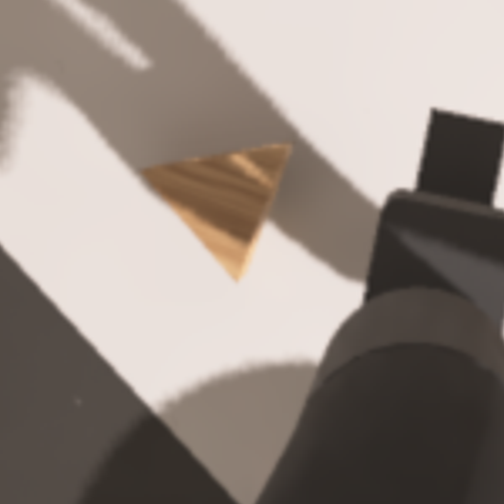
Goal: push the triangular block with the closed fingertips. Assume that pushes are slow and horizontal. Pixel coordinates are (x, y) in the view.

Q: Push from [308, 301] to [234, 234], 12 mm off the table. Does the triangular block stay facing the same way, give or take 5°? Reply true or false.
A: false
